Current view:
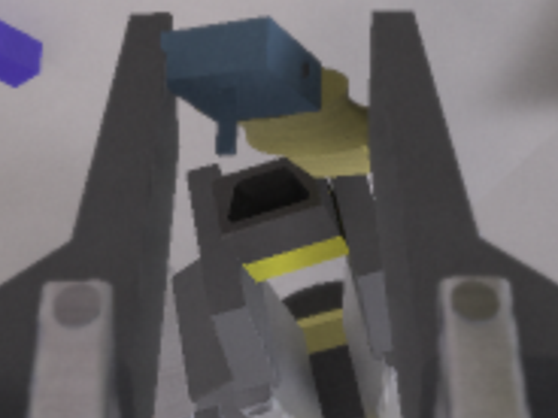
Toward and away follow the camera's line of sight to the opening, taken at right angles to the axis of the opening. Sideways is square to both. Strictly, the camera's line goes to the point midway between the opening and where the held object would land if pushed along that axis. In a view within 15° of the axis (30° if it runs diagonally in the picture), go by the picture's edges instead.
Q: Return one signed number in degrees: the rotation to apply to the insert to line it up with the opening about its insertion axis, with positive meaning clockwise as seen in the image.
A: -16

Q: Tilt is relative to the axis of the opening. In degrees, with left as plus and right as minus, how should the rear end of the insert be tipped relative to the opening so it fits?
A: -12°

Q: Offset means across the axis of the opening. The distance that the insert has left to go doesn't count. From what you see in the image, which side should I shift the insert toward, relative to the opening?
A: The left

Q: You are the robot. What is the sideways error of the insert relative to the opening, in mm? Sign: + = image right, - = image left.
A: +14.2 mm

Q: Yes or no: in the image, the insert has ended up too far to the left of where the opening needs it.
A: No
